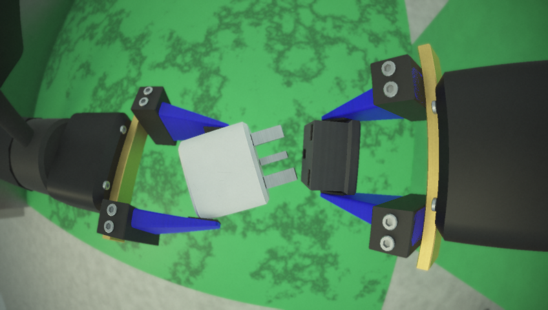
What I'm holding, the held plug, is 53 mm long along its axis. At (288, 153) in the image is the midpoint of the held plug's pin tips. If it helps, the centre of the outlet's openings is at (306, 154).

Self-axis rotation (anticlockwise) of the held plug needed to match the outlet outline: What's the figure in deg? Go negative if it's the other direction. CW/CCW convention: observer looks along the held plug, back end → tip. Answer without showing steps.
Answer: -6

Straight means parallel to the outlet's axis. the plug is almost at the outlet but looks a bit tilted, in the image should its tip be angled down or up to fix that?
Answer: its tip should be angled down.

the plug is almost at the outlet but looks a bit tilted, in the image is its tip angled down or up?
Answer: its tip is angled up.

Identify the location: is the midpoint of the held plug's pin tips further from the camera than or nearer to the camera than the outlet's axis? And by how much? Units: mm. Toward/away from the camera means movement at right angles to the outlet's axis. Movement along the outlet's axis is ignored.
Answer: Unclear from this view: probably between 3.0 mm nearer and 9.0 mm further. I'd look again from closer, or from another side.

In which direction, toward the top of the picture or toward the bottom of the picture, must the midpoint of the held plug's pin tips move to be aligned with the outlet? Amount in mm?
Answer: up, 0.2 mm

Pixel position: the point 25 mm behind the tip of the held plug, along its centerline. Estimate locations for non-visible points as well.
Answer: (243, 166)

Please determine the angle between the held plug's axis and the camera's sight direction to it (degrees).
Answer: 85°

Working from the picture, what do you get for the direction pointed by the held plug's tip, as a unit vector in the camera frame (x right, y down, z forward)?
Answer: [0.96, -0.29, 0.03]

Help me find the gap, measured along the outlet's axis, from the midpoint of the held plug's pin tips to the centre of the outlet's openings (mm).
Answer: 9.4 mm

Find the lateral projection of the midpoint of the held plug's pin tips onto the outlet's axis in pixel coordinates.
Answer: (288, 153)
